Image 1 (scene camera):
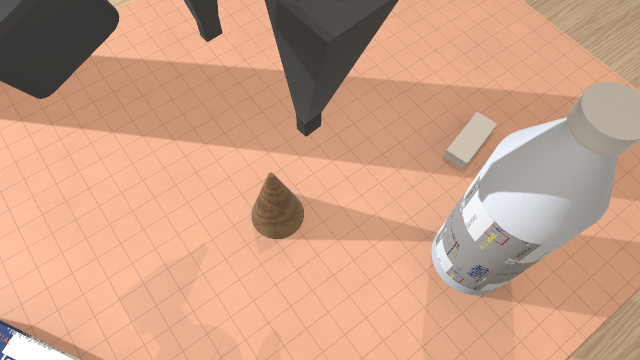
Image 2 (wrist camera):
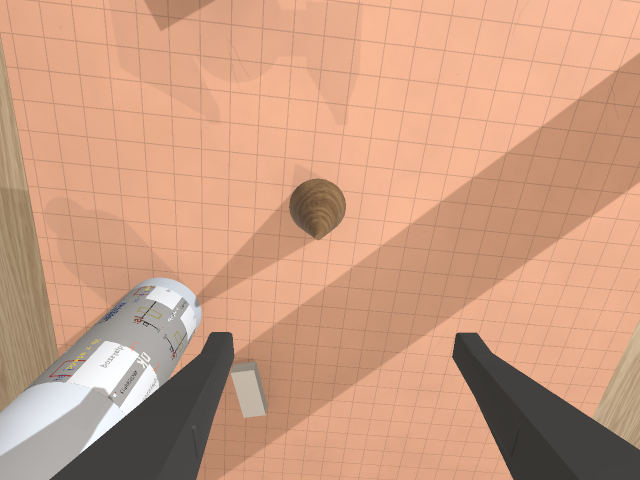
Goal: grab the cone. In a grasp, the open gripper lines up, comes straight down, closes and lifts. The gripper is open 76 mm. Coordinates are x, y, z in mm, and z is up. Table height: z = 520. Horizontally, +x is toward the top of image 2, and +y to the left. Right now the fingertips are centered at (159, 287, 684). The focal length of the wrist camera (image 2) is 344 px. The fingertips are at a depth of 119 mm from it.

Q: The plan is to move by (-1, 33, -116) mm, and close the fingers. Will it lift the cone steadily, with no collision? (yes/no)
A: no

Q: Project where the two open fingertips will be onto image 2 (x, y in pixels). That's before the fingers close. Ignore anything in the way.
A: (223, 237) and (338, 238)

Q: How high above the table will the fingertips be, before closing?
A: 48 mm

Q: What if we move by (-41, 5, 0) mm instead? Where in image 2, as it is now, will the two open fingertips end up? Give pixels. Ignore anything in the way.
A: (228, 434) and (425, 433)

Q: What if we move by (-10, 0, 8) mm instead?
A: (231, 384) and (458, 384)
